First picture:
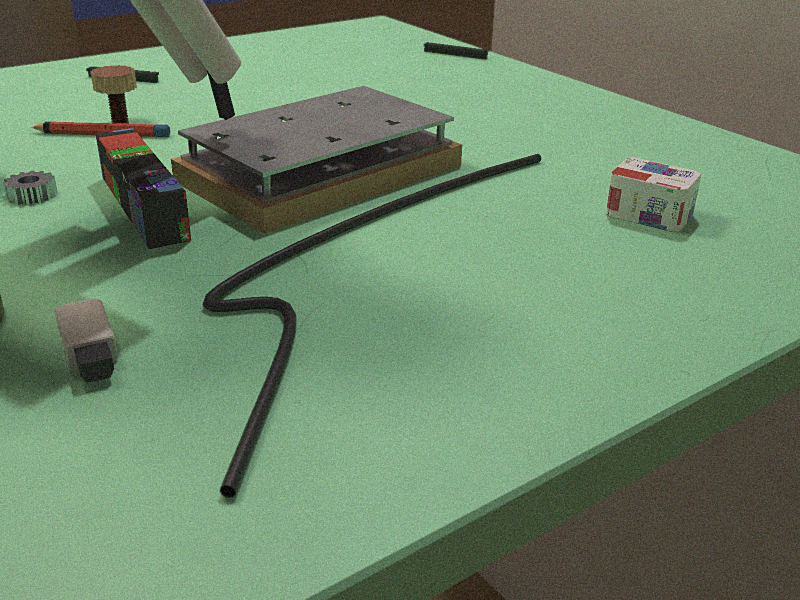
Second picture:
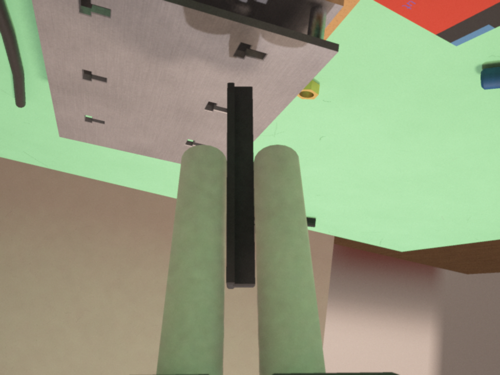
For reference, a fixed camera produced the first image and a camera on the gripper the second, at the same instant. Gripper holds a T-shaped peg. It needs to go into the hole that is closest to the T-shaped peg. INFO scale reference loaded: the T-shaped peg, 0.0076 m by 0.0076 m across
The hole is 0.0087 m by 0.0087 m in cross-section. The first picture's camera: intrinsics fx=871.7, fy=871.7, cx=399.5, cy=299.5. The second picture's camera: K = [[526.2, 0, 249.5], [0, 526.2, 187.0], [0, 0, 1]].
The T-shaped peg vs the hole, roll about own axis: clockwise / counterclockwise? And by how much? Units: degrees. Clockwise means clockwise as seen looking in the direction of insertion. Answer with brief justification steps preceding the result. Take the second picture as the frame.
Across its tip, its midline runs from (229,88) to (250,88)
Matched to the hole, that would run from (229,86) to (250,89)
So it's rolled about 16° counterclockwise
Answer: counterclockwise, 16°
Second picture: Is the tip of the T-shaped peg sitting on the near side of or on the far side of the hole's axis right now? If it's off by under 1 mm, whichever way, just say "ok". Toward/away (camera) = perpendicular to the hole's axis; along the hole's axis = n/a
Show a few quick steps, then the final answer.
The second picture: tip at (240,88), hole at (251,53)
The first picture: tip at (226,117), hole at (219,135)
Let g be the gap along the axis, d the offset away from the second picture's camera, and s the offset to the right in the second picture
s ≈ -1.6 mm
In the second picture it looks 10.6 mm out along the axis: 0.87 g + 0.49 d = 10.6
In the first picture it looks 4.9 mm across the axis (right is positive): 0.74 d - 0.67 s = 4.9
Solving: g = 9.3 mm, d = 5.2 mm
Answer: far side
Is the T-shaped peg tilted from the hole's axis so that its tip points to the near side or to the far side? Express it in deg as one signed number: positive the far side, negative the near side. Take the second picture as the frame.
5
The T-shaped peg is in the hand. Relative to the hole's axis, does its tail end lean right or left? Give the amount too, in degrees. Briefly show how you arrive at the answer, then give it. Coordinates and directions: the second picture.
Tip at (240,88)
50 mm back along its center line: (240,249)
If it were straight, that would be at (213,250)
The difference has a component of 26.6 px right
At about 3.64 px/mm, that's 26.6 / 3.64 = 7.3 mm
Its tail end leans asin(7.3 / 50) = 8° that way, so its tip points left
Answer: right, 8°
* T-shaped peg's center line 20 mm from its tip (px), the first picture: (217,83)
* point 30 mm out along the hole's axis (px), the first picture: (214,83)
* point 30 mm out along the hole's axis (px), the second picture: (235,147)
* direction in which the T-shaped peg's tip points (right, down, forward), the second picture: [-0.01, -0.94, 0.34]
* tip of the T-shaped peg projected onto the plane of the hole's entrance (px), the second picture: (244,60)
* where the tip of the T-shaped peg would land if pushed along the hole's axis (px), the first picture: (227,133)
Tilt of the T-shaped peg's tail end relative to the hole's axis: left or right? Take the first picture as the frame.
left
